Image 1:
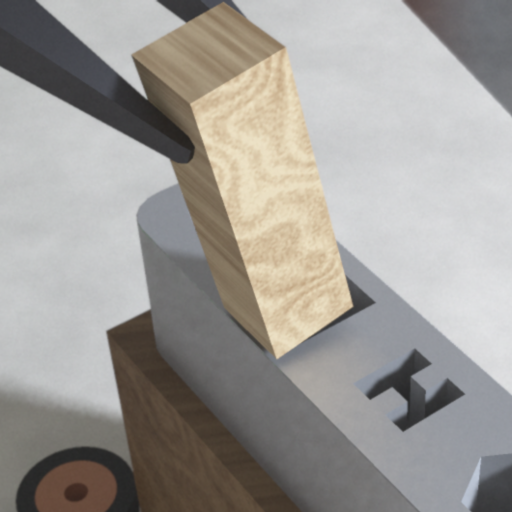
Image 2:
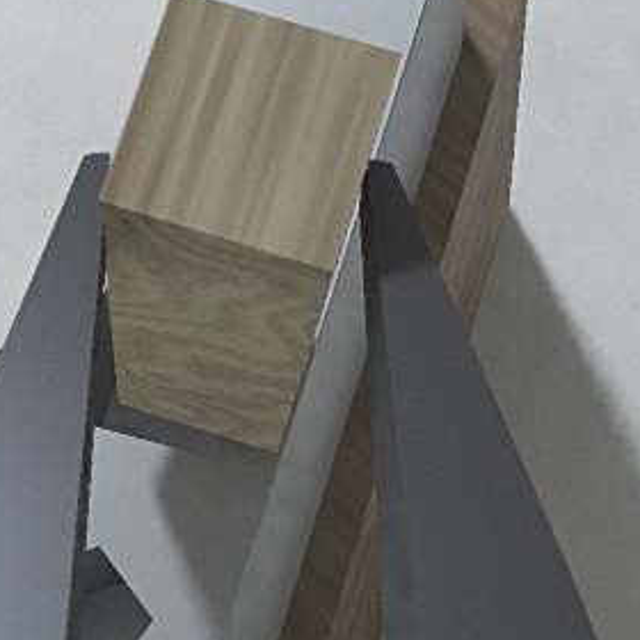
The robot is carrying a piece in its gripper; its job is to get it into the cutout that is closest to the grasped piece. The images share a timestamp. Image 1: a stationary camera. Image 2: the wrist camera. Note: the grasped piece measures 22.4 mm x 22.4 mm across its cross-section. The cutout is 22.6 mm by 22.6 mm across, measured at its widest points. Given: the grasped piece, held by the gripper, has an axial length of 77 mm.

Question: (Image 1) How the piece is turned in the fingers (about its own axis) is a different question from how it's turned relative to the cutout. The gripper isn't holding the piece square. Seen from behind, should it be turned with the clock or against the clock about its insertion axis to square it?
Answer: It should be turned against the clock.
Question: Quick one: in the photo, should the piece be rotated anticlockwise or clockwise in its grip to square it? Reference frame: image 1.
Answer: It should be rotated anticlockwise in its grip.
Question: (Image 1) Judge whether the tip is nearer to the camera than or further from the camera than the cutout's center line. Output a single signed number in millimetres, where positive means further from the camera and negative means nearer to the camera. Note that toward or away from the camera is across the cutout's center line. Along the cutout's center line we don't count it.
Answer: -7
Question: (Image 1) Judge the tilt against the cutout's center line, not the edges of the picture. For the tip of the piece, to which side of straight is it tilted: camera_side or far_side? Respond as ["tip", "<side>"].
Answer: ["tip", "far_side"]
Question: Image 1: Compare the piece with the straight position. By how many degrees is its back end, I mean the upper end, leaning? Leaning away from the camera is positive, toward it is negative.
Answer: -3.5°
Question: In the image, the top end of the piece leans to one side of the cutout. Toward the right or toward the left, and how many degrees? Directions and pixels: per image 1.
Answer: Toward the left, 9.6°
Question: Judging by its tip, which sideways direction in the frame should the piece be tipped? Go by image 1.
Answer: Left
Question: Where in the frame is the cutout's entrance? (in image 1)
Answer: (311, 296)
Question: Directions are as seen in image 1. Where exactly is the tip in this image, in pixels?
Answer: (288, 307)
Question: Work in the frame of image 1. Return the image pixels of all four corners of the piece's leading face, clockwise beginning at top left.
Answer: (224, 307), (298, 258), (352, 306), (276, 359)
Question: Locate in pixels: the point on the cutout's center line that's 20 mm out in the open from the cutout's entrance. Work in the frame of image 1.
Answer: (308, 235)
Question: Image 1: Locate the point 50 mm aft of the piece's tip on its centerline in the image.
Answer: (239, 152)
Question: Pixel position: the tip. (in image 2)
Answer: (222, 352)
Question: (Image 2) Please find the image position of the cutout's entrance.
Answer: (161, 363)
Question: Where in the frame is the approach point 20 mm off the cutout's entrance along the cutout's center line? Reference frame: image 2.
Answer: (138, 308)
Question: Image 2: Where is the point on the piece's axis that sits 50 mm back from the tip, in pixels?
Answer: (238, 225)
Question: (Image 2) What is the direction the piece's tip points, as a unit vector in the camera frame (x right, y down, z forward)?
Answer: [0.04, 0.24, 0.97]
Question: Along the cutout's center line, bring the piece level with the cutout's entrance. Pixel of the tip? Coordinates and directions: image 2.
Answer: (225, 361)
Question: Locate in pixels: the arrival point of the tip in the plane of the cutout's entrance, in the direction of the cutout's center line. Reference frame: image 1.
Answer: (288, 317)
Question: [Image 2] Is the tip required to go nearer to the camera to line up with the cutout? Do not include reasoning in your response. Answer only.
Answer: no
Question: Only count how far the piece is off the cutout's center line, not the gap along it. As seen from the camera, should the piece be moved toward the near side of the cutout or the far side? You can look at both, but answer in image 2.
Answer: far
